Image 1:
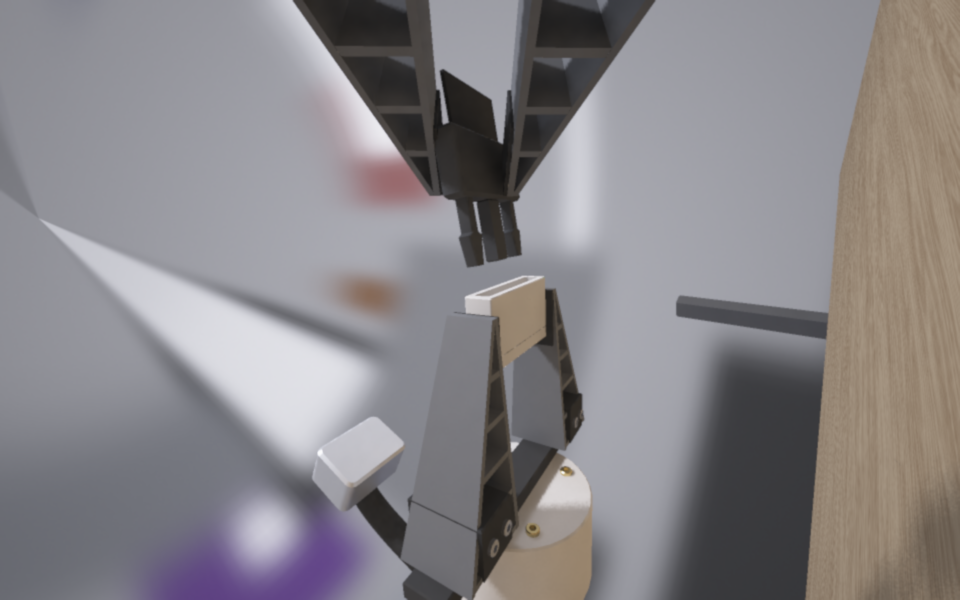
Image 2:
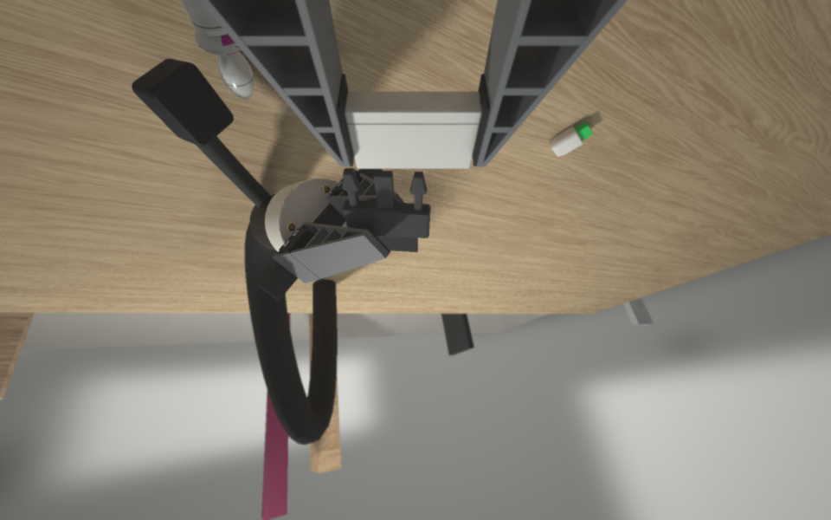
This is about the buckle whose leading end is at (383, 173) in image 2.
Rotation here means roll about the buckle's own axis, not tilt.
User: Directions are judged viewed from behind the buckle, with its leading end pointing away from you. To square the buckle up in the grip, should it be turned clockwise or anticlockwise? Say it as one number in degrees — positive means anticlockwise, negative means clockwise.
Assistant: 29

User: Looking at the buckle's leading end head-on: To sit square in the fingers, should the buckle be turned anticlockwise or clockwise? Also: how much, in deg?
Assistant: clockwise, 29°

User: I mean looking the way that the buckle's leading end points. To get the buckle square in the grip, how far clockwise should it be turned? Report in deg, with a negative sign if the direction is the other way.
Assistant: -29
